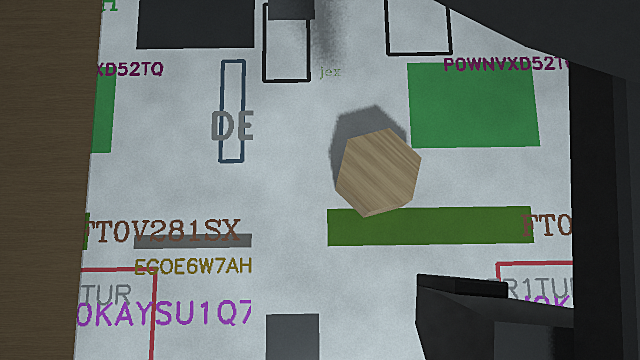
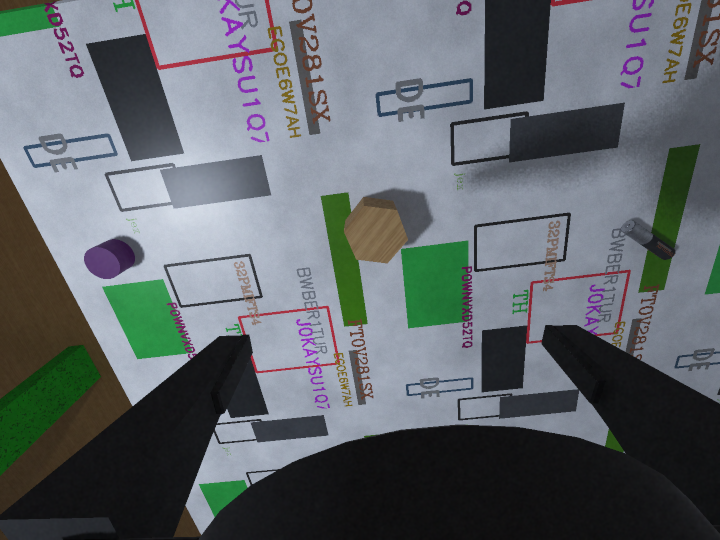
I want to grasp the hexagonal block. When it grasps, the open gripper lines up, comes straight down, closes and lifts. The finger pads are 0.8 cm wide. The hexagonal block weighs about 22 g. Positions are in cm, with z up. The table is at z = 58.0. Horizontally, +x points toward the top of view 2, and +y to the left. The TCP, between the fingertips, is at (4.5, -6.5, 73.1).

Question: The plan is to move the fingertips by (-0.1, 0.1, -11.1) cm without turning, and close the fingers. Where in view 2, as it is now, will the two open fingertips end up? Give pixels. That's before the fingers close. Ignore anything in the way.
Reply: (300, 242) and (456, 236)

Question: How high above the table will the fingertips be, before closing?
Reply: 4.0 cm

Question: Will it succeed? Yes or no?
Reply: No

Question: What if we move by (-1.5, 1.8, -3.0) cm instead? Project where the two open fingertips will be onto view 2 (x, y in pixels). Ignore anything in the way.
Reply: (235, 329) and (460, 322)

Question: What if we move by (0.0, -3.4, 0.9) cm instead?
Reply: (348, 360) and (663, 351)

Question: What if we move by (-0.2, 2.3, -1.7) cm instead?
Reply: (206, 321) and (460, 313)

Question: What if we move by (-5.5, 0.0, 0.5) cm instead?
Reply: (265, 465) and (519, 459)

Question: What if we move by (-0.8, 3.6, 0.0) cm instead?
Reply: (153, 360) and (435, 352)

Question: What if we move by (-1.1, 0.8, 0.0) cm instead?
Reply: (233, 368) and (513, 360)

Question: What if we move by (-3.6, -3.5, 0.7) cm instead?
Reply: (351, 433) and (624, 426)

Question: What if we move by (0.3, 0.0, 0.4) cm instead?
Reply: (247, 341) and (549, 331)
